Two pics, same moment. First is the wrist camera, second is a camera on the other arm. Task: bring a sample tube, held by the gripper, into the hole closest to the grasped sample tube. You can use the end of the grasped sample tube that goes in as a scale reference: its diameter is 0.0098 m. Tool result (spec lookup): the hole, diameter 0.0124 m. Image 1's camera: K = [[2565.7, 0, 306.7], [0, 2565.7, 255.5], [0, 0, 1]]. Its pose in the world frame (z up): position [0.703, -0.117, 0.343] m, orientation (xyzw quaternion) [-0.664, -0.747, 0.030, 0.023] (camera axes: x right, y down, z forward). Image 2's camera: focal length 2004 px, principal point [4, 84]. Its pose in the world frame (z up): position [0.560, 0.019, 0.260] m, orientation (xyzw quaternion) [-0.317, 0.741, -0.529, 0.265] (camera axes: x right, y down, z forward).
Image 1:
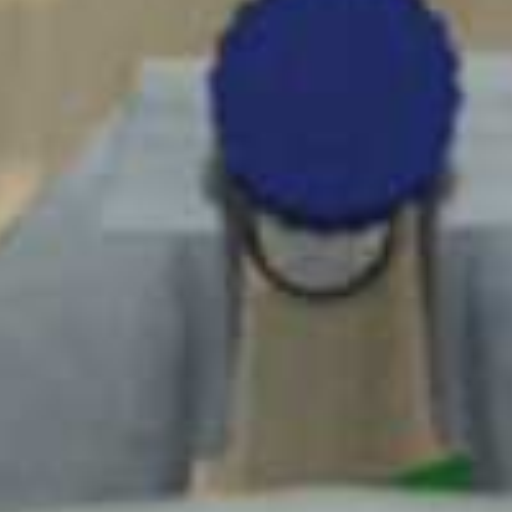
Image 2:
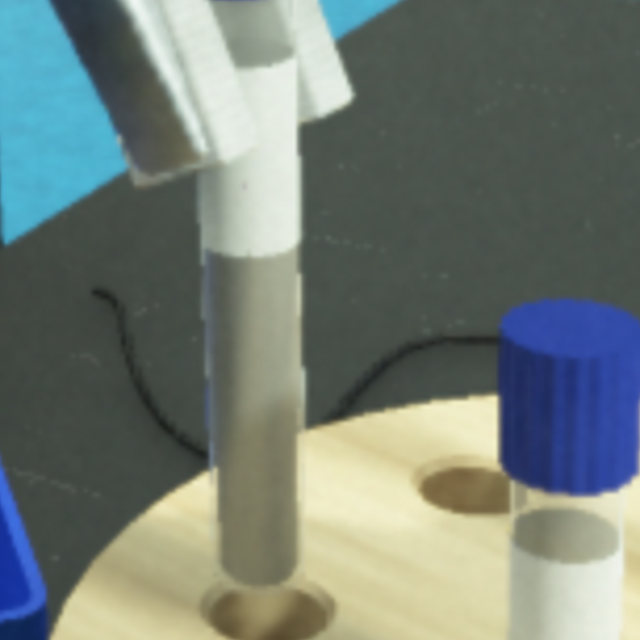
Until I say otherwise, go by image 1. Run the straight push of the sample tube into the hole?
Yes. It's lined up and straight, so push it straight in.
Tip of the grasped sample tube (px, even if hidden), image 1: [320, 227]
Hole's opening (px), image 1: [319, 220]
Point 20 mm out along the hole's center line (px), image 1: [319, 195]
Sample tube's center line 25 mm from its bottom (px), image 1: [324, 195]
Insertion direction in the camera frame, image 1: [0.01, 0.08, 1.00]
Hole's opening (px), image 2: [267, 607]
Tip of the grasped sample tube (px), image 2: [259, 574]
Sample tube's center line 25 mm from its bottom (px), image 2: [253, 357]
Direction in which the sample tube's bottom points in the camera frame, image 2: [0.07, 0.95, 0.31]
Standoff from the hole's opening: 3.7 mm
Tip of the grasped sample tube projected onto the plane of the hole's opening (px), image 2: [260, 605]
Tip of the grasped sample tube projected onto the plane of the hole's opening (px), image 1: [320, 231]
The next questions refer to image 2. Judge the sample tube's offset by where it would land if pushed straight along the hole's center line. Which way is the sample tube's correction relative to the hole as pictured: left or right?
Right
